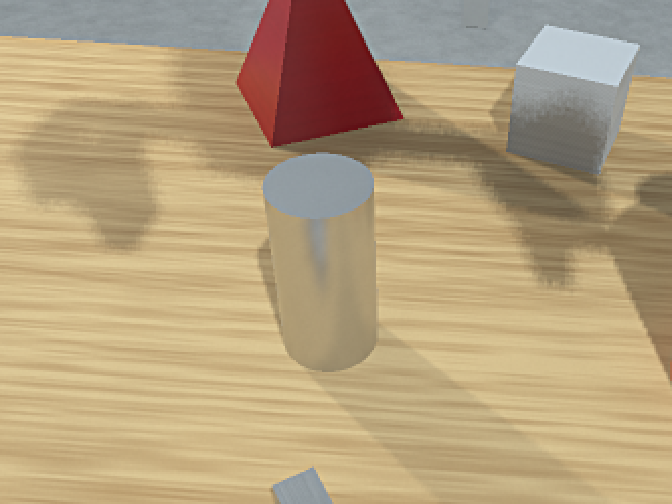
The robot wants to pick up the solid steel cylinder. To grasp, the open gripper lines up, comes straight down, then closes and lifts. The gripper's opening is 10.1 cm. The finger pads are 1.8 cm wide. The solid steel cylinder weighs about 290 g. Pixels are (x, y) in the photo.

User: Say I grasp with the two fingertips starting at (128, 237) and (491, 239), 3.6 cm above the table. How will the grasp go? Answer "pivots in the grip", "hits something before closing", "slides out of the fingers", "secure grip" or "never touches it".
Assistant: secure grip
